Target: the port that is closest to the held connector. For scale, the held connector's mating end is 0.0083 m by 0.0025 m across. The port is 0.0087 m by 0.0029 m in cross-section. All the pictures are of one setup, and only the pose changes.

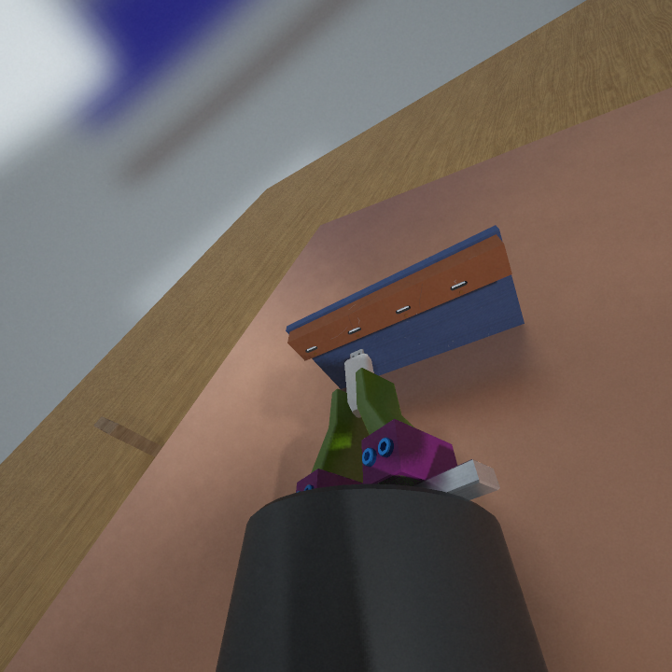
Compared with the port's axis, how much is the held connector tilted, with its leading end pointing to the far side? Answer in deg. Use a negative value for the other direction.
2

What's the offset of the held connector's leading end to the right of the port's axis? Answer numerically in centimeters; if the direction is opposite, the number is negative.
0.1

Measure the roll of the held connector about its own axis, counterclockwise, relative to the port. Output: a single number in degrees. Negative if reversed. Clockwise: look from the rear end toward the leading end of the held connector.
-1

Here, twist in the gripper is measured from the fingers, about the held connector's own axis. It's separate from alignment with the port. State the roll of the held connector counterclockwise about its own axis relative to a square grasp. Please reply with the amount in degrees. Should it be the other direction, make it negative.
-25

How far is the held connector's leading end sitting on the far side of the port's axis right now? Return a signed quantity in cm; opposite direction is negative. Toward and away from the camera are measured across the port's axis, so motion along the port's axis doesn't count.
0.2

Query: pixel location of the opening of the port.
(354, 330)

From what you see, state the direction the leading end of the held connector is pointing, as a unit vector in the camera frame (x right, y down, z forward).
[-0.04, -0.64, 0.77]

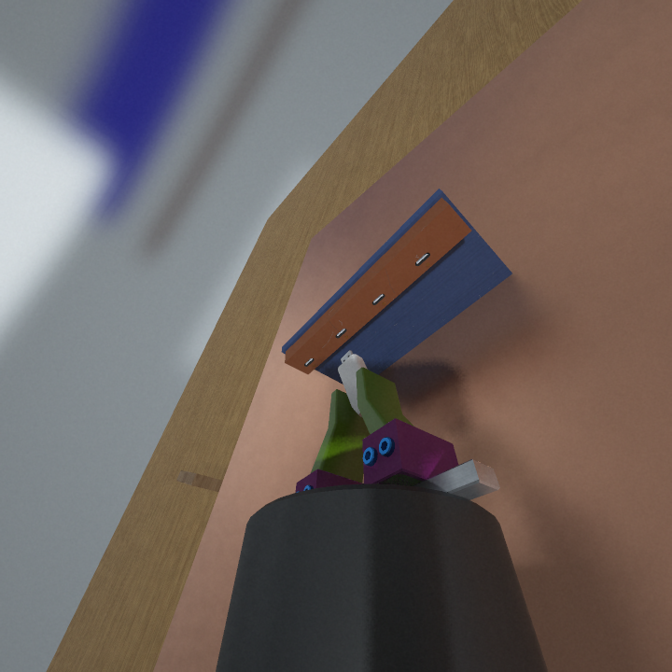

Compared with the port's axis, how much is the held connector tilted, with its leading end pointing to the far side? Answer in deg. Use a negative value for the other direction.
2

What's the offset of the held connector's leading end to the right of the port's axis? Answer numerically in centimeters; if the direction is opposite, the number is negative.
0.1

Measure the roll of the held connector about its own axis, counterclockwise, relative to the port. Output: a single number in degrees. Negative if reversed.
-3

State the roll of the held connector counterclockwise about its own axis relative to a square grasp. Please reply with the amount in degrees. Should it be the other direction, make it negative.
-11

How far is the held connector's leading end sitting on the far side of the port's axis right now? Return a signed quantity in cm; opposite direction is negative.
0.1

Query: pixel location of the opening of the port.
(341, 333)

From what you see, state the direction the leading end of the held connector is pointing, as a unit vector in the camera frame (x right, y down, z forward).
[-0.25, -0.59, 0.77]

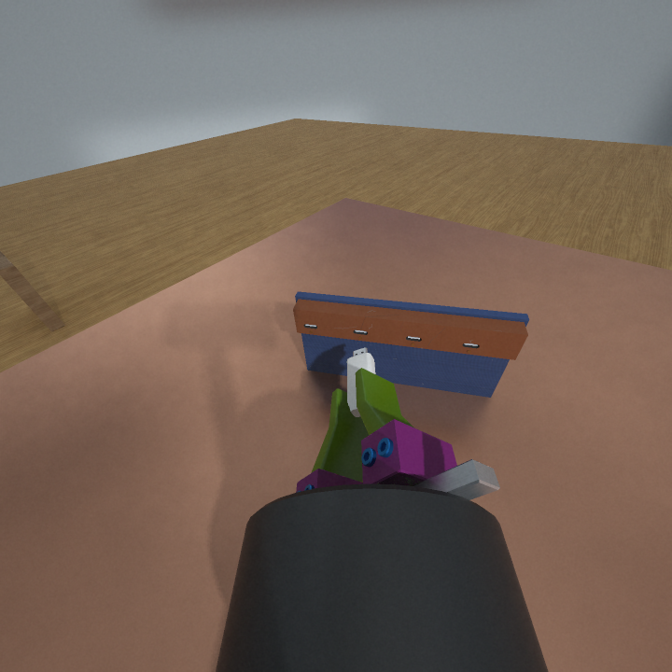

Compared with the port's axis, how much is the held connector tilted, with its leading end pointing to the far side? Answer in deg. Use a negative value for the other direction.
2

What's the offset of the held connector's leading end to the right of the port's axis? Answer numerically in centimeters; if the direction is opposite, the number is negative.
0.2

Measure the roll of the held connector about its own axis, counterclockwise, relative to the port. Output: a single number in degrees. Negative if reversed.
23

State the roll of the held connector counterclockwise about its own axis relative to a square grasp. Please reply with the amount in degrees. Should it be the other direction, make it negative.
-29

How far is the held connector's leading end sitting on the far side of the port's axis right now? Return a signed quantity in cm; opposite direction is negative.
-0.1

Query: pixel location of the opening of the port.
(360, 332)

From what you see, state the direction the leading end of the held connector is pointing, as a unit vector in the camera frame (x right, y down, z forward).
[0.02, -0.68, 0.74]

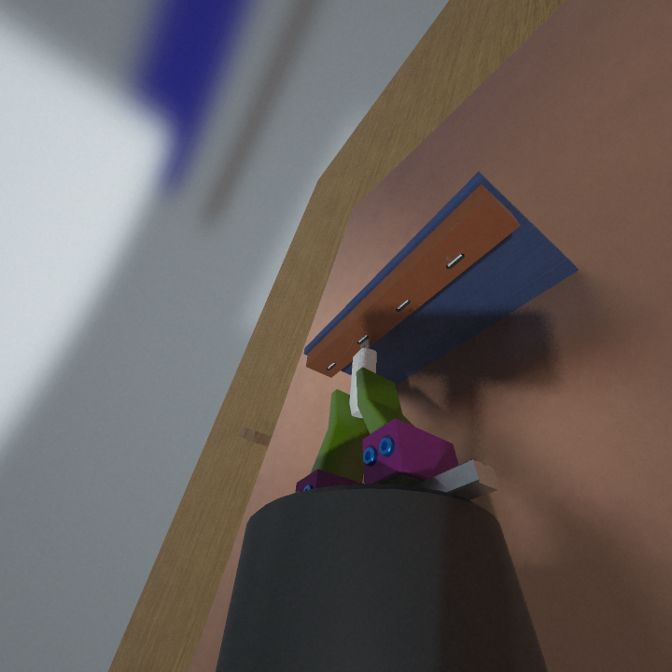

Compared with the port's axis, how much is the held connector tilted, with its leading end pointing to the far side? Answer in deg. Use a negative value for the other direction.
-8

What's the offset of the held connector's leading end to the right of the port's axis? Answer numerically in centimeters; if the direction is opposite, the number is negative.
0.1

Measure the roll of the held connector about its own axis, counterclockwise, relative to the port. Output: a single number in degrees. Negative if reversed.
11

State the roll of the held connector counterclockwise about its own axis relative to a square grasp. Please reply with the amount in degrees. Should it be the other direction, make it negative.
12

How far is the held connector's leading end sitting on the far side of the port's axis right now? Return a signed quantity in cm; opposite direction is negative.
0.0

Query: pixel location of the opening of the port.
(362, 339)

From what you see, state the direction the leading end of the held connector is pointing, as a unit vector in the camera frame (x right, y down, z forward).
[0.10, -0.83, 0.55]

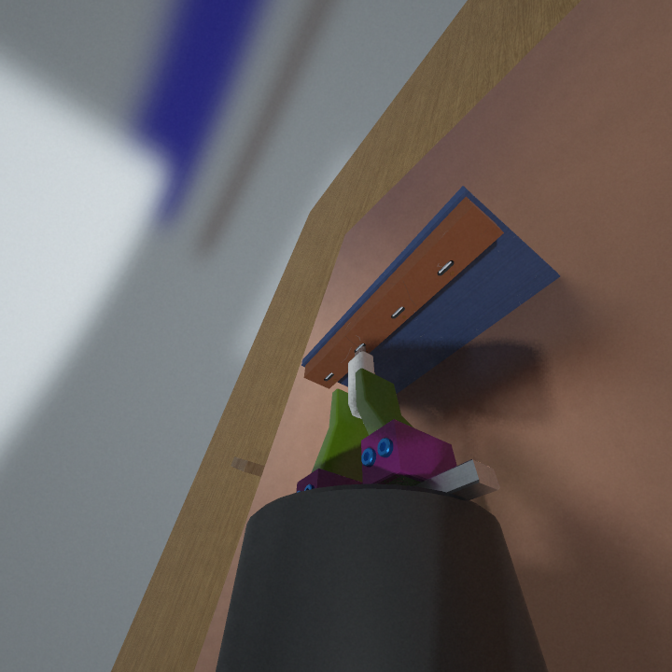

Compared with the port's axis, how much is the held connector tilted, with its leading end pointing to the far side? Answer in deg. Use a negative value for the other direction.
0

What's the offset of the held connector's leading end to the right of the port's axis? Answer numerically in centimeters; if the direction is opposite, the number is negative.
0.0

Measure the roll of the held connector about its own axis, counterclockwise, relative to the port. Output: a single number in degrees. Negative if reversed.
0

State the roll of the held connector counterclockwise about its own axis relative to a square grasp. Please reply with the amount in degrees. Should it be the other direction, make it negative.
0

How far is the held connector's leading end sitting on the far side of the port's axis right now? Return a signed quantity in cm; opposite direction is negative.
0.0

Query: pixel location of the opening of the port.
(359, 348)

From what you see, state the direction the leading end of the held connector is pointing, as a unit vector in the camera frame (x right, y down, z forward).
[0.02, -0.68, 0.74]

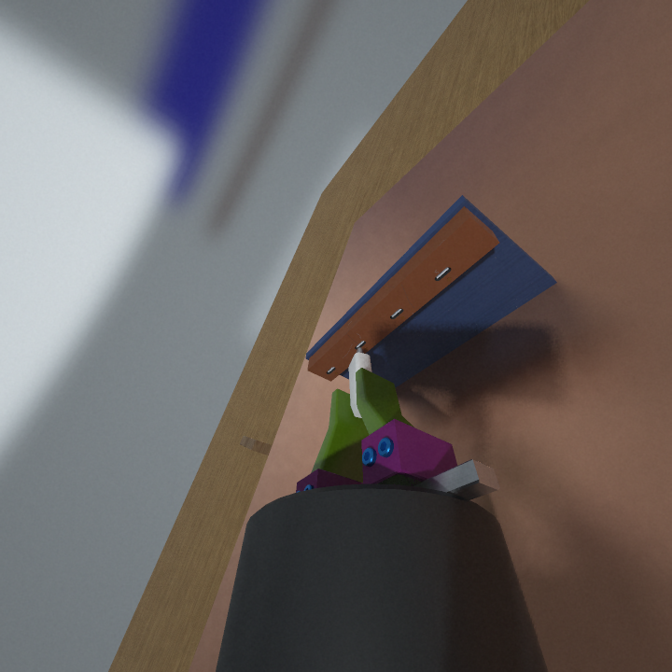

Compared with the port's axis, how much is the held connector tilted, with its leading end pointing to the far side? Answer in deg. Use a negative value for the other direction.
6

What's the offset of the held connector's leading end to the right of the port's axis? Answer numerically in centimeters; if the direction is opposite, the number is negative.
-0.1

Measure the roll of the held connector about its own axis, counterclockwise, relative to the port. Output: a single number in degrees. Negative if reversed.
18

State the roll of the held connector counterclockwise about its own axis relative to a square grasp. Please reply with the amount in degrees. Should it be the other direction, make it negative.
18

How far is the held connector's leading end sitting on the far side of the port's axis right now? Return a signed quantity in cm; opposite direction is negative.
-0.4

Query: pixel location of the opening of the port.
(360, 345)

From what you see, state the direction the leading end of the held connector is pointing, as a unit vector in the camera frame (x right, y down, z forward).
[-0.01, -0.64, 0.77]

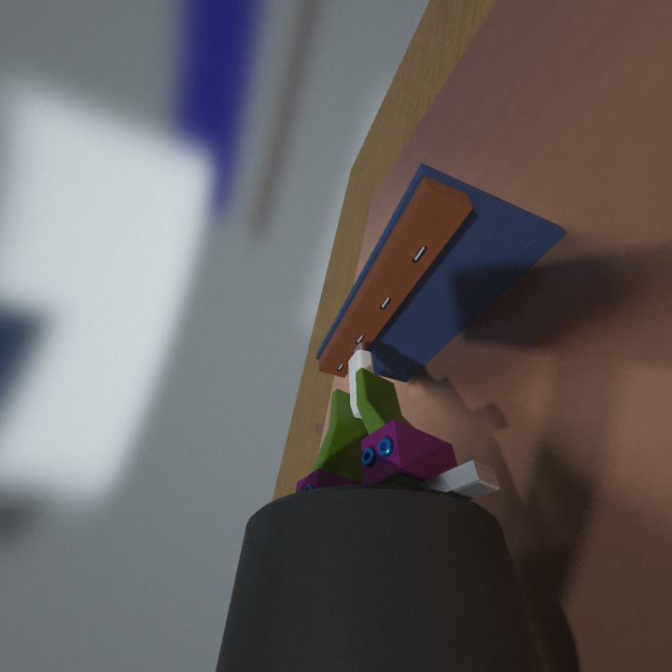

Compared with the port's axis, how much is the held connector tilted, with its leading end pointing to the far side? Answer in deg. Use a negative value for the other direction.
1

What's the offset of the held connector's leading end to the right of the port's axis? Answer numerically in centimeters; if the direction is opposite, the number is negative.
-0.1

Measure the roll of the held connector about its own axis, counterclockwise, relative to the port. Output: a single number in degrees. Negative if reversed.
-3

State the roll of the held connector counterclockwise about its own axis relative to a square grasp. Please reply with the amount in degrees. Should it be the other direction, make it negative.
11

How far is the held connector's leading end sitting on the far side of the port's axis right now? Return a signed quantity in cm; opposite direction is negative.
-0.2

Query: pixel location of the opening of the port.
(360, 340)

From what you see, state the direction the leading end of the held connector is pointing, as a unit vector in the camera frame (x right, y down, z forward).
[-0.01, -0.76, 0.66]
